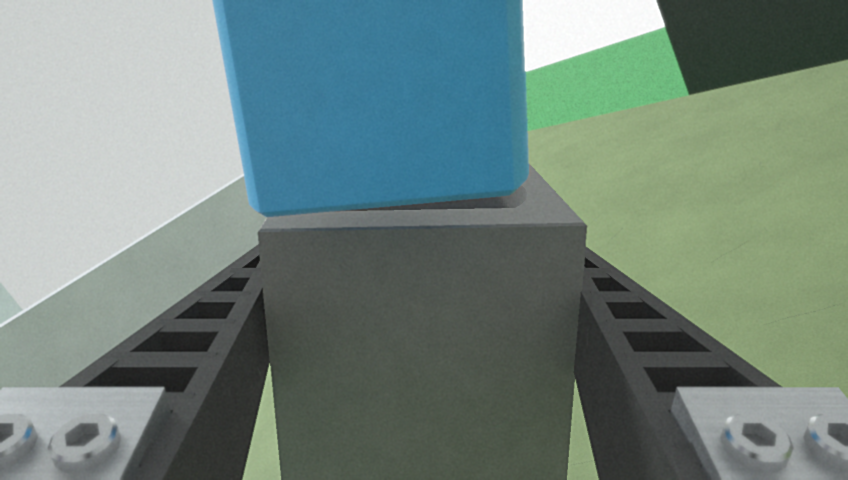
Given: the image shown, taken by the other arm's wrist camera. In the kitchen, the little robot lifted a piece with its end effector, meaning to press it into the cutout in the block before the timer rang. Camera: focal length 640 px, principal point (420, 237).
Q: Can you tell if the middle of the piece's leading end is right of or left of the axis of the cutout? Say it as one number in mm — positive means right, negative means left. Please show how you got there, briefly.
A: Tip at (389, 186), cutout at (416, 191)
Gap along the axis ≈ 8.0 mm
Pushed straight in, it lands at (391, 245)
Its miss has a component of 25.8 px left
Scale that way ≈ 6.64 px/mm
Offset = 25.8 / 6.64 = 3.9 mm
Answer: -3.9
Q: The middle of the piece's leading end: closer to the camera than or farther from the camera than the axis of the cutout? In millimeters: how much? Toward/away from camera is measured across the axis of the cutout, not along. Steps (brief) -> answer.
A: Tip at (389, 186), cutout at (416, 191)
Gap along the axis ≈ 8.0 mm
Pushed straight in, it lands at (391, 245)
Its miss has a component of 53.5 px closer to the camera
Scale that way ≈ 1.93 px/mm
Offset = 53.5 / 1.93 = 27.7 mm
Answer: Closer, 27.7 mm
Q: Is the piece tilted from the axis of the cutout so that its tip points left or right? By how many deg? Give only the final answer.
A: Right, 5 deg
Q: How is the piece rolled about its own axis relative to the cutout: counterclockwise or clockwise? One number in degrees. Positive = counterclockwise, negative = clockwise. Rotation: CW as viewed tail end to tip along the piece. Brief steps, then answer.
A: Across its tip, its midline runs from (260, 198) to (519, 174)
Matched to the cutout, that would run from (260, 198) to (518, 174)
So it's rolled about 1° clockwise
Answer: -1
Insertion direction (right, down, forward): [0.01, 0.95, 0.32]
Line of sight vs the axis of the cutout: 75 deg
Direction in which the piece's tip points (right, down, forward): [0.09, 0.94, 0.33]
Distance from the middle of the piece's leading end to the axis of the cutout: 28.0 mm
